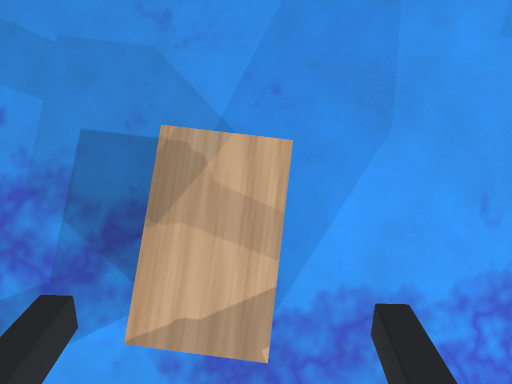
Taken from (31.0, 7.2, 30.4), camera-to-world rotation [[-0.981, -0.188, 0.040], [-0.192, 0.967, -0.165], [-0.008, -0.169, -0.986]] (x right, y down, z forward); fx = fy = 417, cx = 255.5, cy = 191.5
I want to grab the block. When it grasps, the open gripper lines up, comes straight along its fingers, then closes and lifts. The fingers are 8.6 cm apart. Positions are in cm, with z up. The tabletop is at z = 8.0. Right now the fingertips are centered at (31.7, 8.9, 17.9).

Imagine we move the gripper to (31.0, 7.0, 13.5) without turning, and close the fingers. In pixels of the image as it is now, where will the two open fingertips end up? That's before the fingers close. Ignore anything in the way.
(152, 255) and (366, 260)

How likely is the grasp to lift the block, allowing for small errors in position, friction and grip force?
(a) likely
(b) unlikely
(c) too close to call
c

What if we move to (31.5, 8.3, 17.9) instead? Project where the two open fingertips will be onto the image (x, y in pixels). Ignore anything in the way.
(86, 293) and (381, 300)
